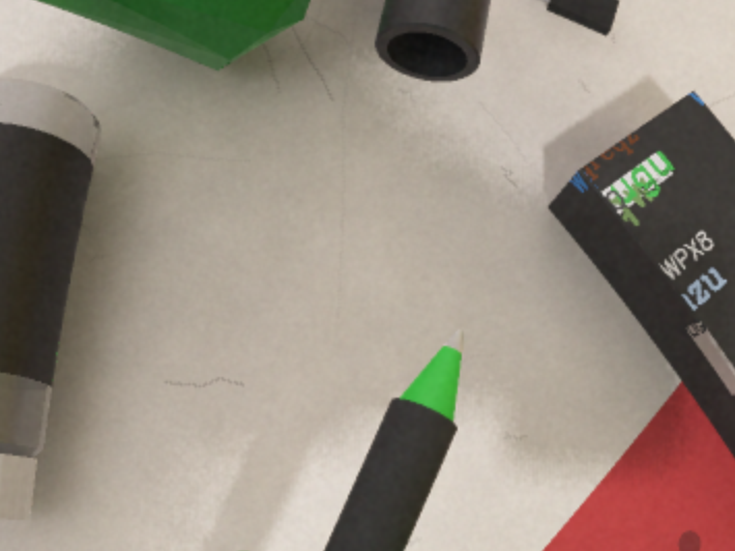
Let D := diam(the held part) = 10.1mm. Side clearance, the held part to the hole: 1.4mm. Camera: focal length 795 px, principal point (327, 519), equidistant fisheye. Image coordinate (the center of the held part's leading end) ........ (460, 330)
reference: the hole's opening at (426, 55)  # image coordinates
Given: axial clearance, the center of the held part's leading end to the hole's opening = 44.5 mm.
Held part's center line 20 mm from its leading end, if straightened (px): (433, 467)
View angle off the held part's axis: 70 degrees

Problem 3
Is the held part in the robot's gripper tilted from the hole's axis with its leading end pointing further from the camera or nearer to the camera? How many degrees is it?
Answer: 5 degrees further

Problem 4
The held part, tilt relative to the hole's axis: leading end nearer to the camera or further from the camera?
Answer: Further
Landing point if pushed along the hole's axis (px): (506, 71)

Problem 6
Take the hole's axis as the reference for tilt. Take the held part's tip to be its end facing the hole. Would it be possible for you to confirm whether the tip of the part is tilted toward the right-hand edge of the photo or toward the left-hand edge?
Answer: It is tilted toward the right-hand edge.

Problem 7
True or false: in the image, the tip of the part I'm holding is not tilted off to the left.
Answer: True
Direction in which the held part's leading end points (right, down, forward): [0.41, -0.91, 0.06]
